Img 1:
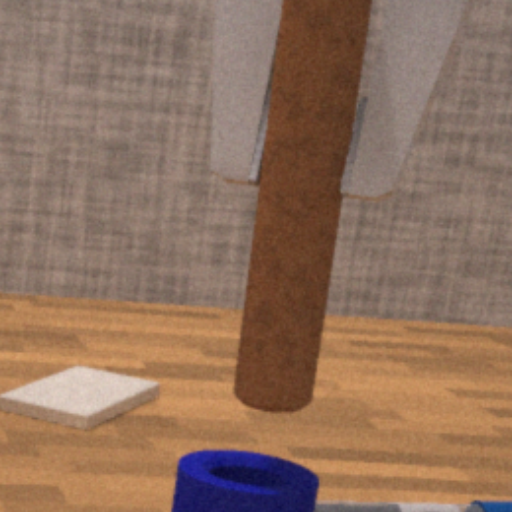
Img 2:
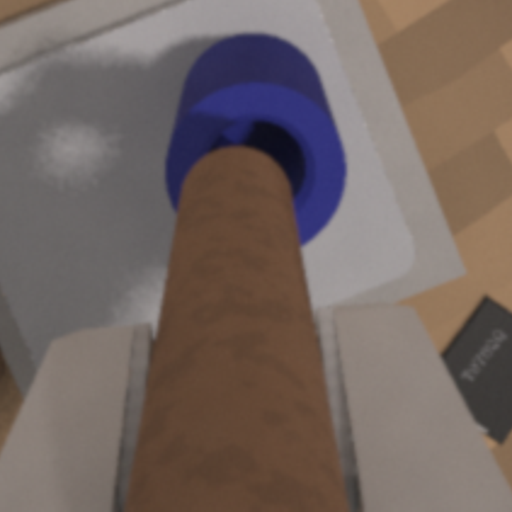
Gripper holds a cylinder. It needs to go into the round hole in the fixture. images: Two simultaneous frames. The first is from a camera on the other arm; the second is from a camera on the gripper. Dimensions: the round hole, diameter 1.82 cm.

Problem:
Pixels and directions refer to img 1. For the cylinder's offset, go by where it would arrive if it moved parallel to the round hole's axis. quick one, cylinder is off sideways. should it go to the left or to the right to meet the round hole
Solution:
to the left
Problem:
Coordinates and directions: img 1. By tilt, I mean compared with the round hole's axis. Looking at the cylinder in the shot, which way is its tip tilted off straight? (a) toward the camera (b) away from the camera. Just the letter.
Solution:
b
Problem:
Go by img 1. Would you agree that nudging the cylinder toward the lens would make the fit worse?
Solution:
Yes
